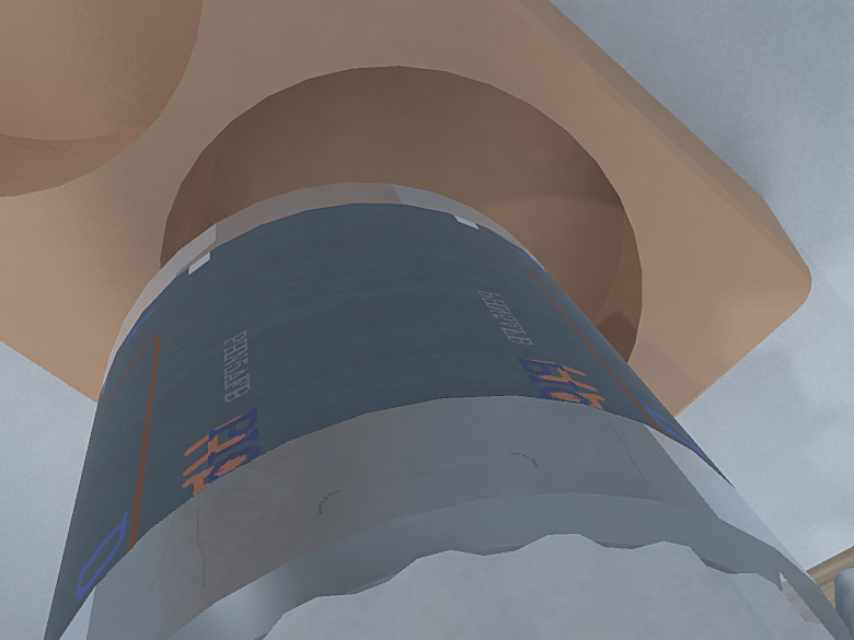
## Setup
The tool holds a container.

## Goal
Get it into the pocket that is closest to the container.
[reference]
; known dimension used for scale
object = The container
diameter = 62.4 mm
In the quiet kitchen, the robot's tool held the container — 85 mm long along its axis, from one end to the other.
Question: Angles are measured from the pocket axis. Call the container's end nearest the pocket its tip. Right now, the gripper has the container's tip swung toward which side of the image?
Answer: Left
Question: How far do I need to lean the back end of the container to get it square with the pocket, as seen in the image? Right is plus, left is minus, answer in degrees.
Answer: -14°
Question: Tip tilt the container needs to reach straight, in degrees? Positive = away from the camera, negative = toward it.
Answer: -8°
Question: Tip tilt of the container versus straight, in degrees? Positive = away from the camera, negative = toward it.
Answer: +8°
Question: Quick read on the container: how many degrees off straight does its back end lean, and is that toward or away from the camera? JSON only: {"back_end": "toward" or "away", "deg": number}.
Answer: {"back_end": "toward", "deg": 8}
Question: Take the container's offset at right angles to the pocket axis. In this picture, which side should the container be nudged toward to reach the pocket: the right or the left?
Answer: It should be nudged toward the right.
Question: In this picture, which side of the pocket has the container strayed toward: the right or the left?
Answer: It has strayed toward the left.
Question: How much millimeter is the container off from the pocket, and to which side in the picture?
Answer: 4 mm to the left
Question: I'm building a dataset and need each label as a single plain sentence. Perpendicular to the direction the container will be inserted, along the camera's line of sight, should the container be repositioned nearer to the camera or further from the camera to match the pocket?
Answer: It should be repositioned nearer to the camera.
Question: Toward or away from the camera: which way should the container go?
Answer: Toward the camera
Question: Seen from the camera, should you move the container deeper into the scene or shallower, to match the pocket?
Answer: Shallower
